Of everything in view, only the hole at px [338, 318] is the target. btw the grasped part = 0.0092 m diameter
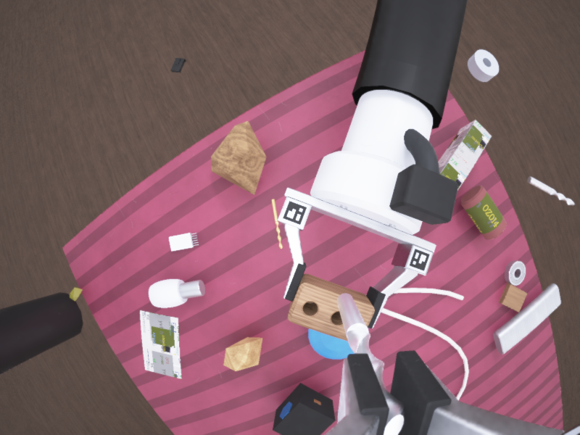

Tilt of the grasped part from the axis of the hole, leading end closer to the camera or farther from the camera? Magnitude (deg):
0 deg

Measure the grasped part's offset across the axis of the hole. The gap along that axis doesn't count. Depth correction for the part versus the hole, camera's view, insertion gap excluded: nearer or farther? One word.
farther

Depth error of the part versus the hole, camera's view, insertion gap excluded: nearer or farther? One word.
nearer

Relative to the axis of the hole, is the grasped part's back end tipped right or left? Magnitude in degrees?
0 deg
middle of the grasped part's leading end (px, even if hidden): (344, 300)
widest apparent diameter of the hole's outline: 15 px
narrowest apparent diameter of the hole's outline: 14 px
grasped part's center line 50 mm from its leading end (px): (358, 337)
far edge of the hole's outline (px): (340, 325)
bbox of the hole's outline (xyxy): [331, 311, 346, 325]
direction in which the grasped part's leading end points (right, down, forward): [0.06, -0.01, 1.00]
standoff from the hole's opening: 16 mm
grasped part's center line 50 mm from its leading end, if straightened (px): (358, 337)
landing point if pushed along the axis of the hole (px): (341, 292)
